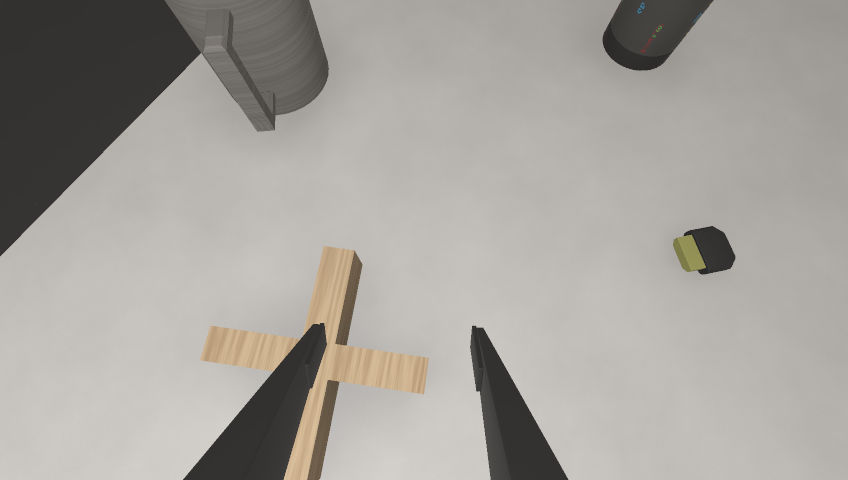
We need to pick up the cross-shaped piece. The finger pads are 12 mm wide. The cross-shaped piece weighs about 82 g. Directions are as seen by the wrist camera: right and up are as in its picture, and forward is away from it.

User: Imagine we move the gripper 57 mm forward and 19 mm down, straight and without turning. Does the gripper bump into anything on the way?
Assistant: Yes.

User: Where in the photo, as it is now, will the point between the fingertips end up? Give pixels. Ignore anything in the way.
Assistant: (404, 343)

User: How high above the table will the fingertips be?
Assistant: 19 mm

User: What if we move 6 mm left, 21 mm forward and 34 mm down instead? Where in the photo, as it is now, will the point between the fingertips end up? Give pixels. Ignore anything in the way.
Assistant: (389, 395)

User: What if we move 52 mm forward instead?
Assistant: (404, 312)

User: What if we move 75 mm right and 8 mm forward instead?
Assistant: (566, 330)

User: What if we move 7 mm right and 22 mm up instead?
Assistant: (414, 283)

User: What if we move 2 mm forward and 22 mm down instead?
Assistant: (398, 383)

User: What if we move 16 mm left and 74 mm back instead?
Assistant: (308, 411)

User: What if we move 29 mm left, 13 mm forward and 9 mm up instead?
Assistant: (336, 307)

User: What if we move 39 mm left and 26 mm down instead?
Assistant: (306, 395)
